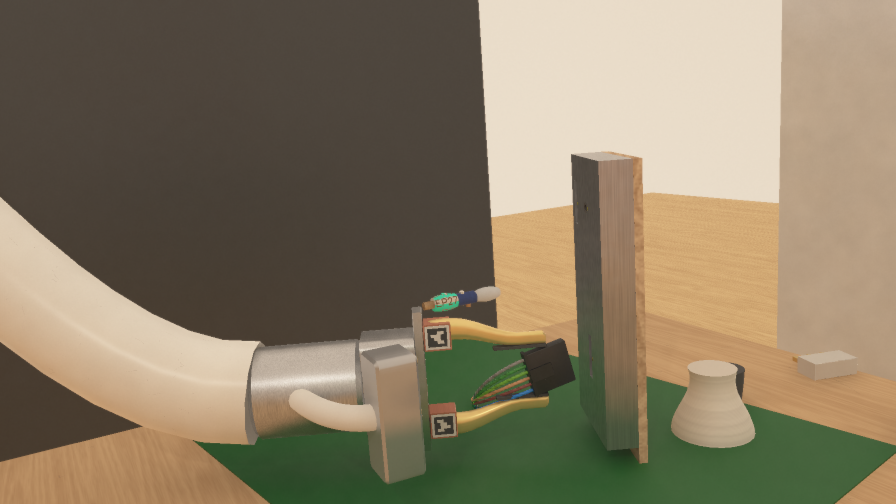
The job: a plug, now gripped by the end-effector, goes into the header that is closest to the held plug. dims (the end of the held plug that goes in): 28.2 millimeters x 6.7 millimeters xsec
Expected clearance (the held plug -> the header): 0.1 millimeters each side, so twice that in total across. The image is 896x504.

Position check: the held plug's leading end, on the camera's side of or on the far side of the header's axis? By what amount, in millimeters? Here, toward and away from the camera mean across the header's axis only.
Can't tell exactly from this view: somewhere between 10.0 mm to the camera's side and 3.0 mm to the far side. A closer look or another angle would help.
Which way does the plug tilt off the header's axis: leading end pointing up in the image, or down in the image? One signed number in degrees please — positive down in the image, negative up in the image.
-16.4
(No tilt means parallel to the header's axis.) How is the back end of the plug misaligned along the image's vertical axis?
Tilted down
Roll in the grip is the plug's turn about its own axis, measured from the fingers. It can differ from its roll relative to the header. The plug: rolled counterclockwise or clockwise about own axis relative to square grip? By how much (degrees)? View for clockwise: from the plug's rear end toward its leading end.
Counterclockwise, 1.5 deg
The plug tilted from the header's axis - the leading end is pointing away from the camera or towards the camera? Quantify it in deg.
Away, 6.2 deg
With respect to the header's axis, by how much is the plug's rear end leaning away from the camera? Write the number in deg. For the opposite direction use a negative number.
-6.2
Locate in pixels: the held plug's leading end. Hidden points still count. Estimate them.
(568, 358)
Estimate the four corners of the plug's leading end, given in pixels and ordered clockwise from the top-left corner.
(560, 337), (564, 340), (576, 380), (572, 376)
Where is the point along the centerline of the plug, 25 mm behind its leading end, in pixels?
(533, 373)
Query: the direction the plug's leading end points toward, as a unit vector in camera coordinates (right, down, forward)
[0.92, -0.34, 0.18]
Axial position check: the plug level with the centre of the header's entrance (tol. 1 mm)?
No
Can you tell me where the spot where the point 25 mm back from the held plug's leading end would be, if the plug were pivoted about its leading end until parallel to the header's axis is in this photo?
(529, 361)
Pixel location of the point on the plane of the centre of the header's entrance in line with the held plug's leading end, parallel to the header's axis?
(592, 356)
